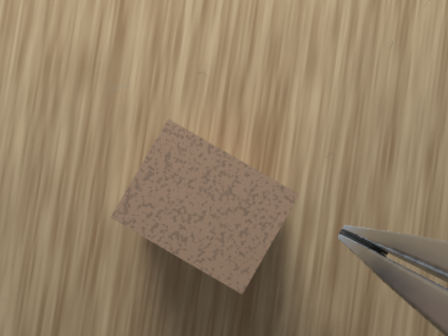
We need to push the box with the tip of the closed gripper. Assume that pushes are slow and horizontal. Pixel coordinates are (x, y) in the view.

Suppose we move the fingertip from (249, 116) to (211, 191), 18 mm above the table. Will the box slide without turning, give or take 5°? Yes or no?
Yes

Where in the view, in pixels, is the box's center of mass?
(207, 200)

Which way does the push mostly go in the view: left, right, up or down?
down
